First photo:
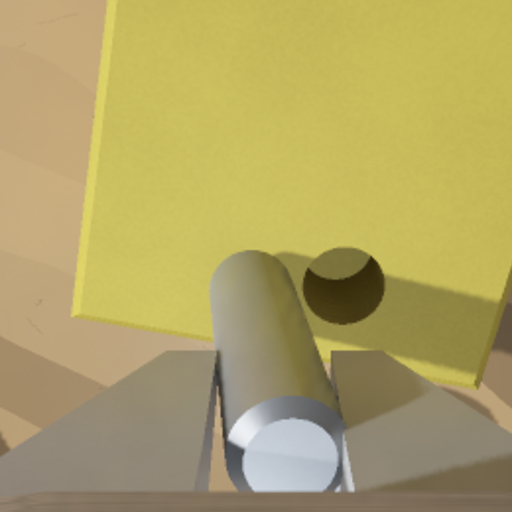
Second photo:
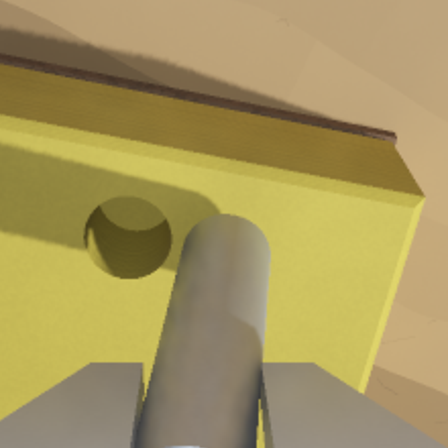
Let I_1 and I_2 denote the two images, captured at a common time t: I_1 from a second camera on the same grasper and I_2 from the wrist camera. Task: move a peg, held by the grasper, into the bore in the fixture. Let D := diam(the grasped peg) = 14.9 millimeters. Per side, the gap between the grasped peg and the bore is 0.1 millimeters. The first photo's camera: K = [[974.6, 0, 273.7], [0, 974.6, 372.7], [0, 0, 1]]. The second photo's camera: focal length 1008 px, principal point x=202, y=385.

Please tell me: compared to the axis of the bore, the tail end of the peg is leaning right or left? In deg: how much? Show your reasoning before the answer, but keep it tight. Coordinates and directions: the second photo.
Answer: Tip at x=227, y=250
50 mm back along its center line: x=200, y=416
If it were straight, that would be at x=235, y=395
The difference has a component of 33.4 px left
At about 7.88 px/mm, that's 33.4 / 7.88 = 4.2 mm
Its tail end leans asin(4.2 / 50) = 5° that way, so its tip points right
So: 5° left

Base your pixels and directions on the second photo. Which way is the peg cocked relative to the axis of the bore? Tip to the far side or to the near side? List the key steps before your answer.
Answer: If it were straight, the peg would be seen about 21° from end-on
It's seen about 25° from end-on
Its tail end leans 25 - 21 = 4° to the far side, so its tip points to the near side
So: Near side
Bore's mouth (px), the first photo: x=343, y=286
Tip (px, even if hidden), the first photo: x=250, y=287
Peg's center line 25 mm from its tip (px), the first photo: x=261, y=334
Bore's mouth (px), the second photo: x=127, y=238
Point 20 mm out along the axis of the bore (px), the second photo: x=119, y=284
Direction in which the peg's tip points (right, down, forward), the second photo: [0.09, -0.54, 0.84]
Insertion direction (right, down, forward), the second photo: [0.00, -0.48, 0.88]
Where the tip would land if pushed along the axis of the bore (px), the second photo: x=226, y=243
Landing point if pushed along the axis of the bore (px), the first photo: x=250, y=281
